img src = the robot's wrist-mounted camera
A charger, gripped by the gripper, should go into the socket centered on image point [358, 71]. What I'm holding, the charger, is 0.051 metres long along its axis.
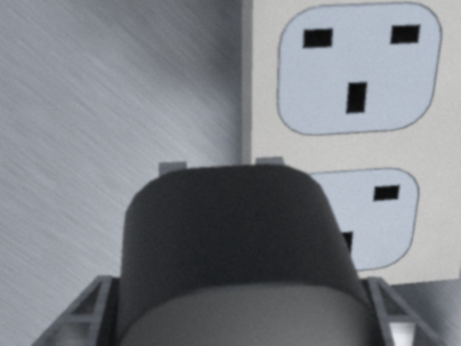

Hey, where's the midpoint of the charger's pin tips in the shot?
[220, 199]

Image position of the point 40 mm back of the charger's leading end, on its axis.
[241, 333]

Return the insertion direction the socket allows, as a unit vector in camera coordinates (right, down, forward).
[-0.12, -0.43, 0.90]

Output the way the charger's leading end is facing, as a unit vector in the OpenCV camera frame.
[-0.12, -0.43, 0.90]

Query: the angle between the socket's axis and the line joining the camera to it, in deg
30.6°

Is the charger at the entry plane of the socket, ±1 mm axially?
no

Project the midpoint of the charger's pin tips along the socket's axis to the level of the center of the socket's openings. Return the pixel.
[214, 158]

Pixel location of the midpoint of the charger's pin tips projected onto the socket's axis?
[380, 104]

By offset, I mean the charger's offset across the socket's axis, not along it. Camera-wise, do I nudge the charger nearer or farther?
nearer

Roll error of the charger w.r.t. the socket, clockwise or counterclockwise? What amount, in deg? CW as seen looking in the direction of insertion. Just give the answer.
clockwise, 1.0°

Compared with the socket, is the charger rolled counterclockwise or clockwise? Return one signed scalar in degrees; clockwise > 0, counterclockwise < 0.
+1.0

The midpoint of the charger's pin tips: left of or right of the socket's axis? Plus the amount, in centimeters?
left, 4.2 cm

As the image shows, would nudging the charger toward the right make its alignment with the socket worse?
No
